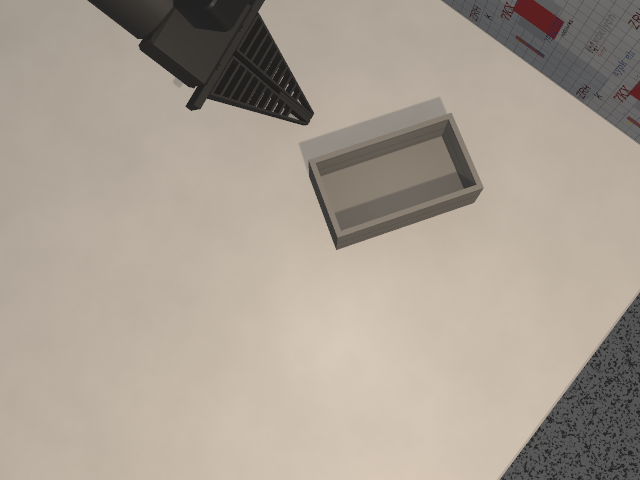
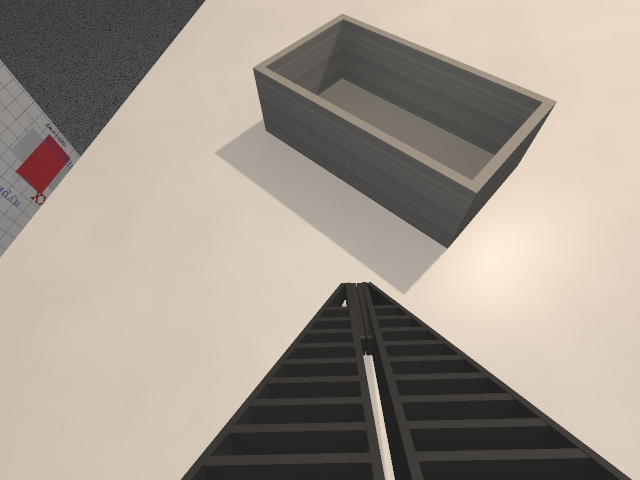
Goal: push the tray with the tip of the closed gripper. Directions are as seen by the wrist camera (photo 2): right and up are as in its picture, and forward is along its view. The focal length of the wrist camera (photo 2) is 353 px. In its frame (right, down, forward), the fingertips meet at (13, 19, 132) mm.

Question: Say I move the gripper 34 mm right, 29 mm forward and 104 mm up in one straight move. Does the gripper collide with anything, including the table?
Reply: Yes

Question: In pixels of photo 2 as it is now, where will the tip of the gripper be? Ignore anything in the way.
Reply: (423, 54)
